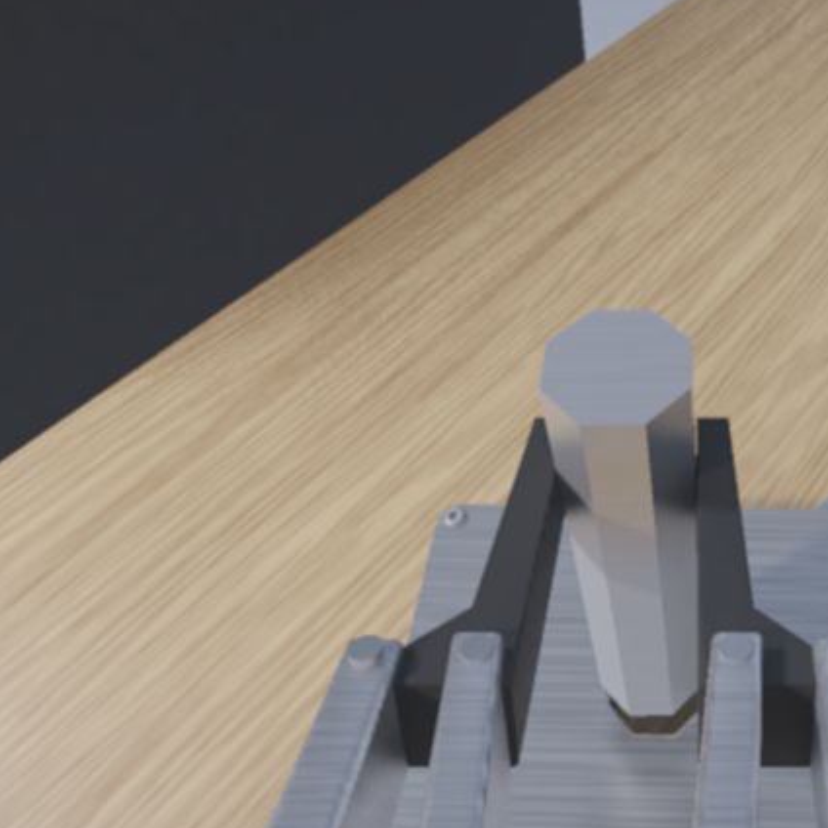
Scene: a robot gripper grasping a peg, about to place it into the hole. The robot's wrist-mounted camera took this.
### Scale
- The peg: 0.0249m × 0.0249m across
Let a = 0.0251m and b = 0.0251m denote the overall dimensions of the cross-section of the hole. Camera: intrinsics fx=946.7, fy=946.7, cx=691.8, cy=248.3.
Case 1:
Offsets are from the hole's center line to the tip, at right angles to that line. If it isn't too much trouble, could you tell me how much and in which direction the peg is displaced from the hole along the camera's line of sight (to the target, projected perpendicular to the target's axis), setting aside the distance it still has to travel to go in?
4.0 mm toward the camera

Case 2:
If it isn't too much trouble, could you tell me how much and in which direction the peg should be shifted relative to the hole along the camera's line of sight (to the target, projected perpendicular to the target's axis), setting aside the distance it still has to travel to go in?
4.0 mm away from the camera
